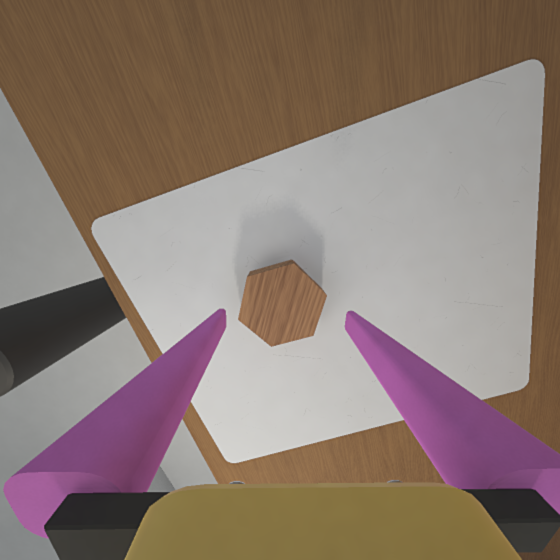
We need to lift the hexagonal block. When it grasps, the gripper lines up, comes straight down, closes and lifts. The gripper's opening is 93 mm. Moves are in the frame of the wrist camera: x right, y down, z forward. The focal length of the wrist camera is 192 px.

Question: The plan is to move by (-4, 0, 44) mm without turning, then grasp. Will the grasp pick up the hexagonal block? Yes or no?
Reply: Yes
